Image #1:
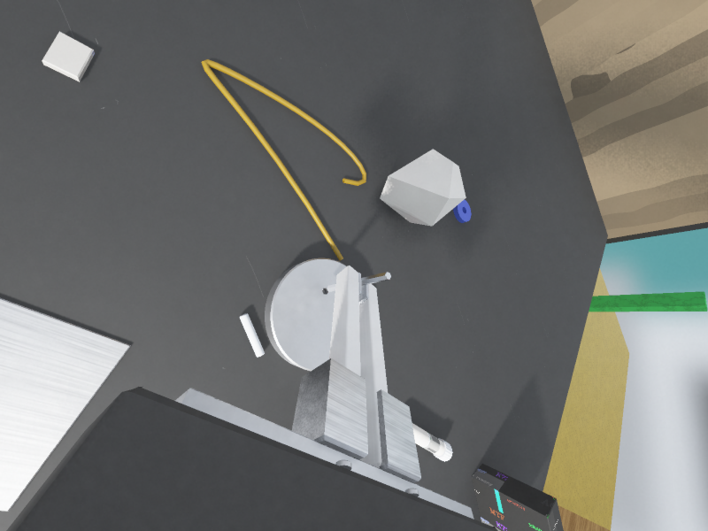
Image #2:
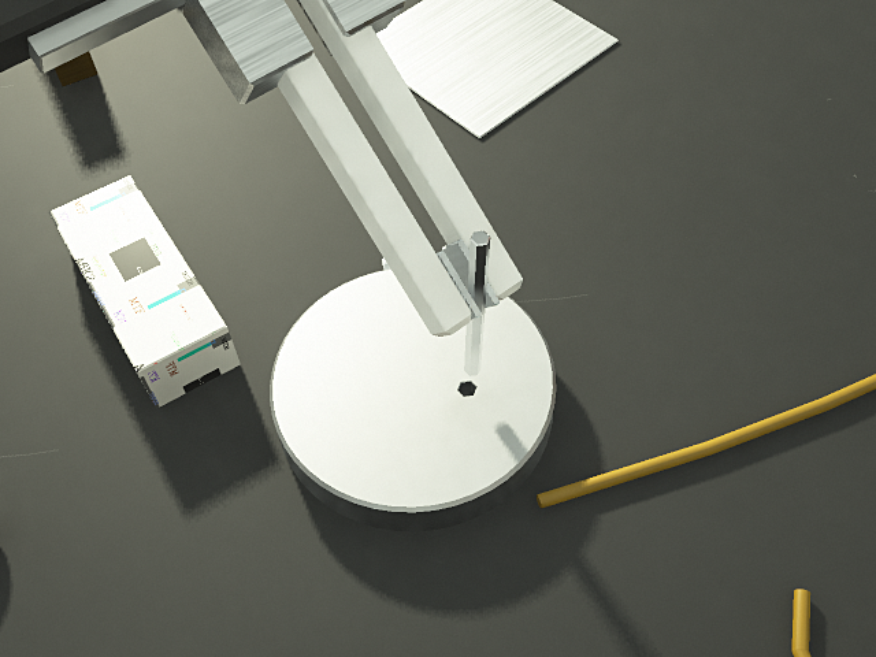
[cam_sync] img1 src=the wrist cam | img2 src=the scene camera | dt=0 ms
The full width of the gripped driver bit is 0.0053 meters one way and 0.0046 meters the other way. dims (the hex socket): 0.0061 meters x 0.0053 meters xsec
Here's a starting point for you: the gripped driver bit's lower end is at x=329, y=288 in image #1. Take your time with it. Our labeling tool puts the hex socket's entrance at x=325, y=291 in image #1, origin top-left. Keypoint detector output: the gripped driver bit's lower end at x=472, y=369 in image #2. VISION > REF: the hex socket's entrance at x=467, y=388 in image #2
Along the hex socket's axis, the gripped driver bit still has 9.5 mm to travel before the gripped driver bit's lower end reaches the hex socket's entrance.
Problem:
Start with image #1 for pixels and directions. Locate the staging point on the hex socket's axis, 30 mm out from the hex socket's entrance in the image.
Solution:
x=344, y=288

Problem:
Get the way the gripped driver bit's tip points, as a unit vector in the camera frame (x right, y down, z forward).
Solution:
[-0.61, 0.16, 0.78]

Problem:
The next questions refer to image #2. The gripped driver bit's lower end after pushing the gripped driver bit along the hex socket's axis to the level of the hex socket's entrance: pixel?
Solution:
x=472, y=385

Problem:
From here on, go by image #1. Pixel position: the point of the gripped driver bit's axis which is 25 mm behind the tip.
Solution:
x=347, y=284

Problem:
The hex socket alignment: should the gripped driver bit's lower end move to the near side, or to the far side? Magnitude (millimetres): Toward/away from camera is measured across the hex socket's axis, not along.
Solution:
far side, 1.4 mm

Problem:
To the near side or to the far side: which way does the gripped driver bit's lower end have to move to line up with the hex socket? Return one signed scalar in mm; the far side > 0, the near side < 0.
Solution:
+1.4

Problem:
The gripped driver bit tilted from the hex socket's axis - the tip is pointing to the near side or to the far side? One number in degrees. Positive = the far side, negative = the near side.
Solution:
-2

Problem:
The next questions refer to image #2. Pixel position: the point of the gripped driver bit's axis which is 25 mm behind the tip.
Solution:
x=474, y=327

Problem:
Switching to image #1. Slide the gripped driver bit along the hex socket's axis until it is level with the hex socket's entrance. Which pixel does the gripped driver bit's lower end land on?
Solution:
x=323, y=289

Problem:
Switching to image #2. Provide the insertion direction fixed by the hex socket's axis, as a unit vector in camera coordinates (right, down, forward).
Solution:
[0.04, 0.57, 0.82]

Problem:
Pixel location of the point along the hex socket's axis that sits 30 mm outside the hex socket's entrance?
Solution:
x=467, y=336

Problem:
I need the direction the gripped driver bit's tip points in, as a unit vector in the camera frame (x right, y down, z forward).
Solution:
[0.02, 0.53, 0.85]

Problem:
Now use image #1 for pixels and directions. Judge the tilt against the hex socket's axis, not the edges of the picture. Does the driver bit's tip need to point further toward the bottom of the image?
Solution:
No
